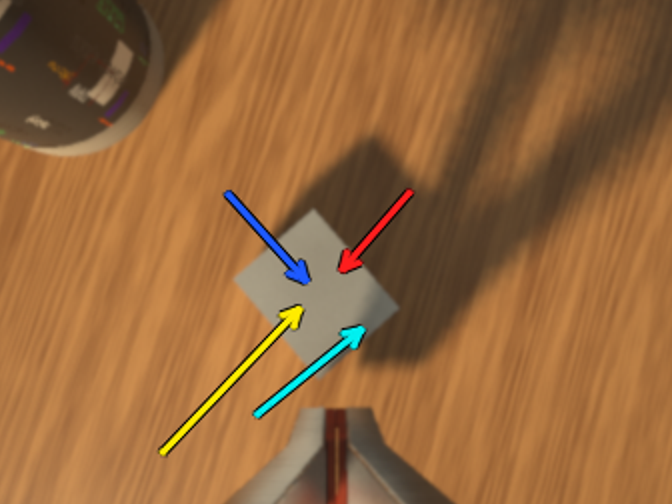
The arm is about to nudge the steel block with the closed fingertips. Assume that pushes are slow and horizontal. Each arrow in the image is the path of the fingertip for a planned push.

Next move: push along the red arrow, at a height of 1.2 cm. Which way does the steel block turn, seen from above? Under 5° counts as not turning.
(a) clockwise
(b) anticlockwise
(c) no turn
c
